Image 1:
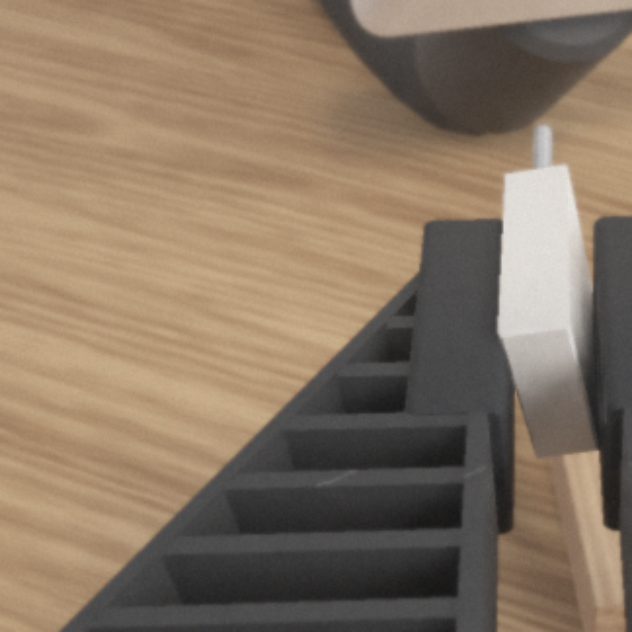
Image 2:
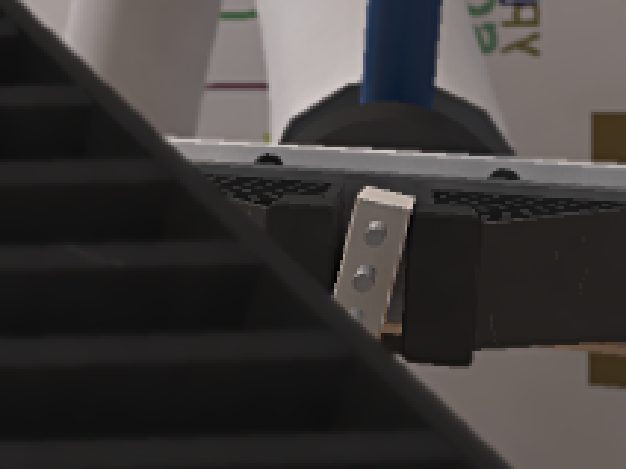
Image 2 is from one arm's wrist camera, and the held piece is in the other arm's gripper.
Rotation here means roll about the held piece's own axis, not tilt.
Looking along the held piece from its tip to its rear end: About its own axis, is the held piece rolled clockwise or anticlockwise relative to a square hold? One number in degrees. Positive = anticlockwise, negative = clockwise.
-10
